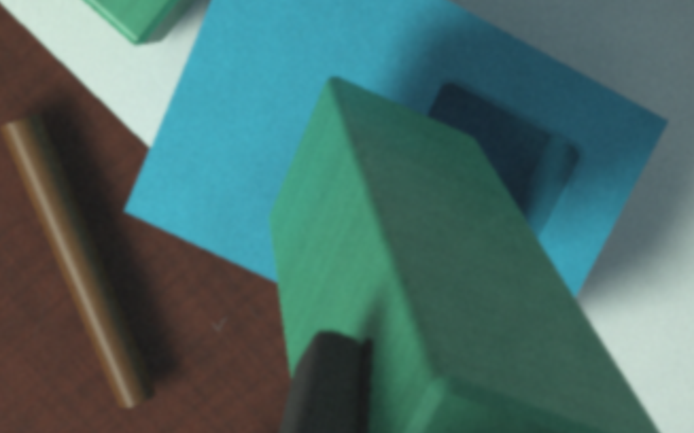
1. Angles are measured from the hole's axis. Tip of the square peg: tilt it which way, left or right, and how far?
6° to the right
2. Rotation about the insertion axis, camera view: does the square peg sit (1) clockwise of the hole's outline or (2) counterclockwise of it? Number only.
2
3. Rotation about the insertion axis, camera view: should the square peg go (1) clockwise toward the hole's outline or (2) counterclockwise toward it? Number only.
1
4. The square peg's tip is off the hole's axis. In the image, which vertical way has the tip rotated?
Up
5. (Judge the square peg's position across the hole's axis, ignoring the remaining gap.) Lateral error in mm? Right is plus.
-19.5 mm
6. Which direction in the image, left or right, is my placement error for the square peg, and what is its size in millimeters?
Left, 19.5 mm
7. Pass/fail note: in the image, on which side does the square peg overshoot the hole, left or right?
Left
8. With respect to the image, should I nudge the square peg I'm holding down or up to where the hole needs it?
down
